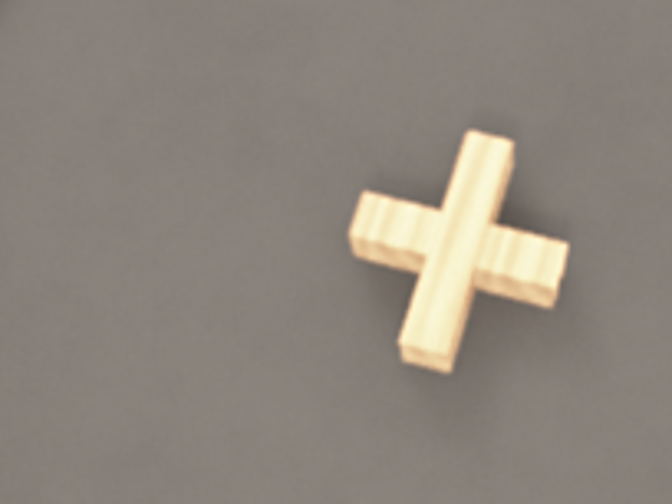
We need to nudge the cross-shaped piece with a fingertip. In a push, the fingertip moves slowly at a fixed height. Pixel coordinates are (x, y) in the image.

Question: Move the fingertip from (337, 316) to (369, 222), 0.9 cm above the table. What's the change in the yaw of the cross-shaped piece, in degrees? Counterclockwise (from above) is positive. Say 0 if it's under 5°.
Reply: -18
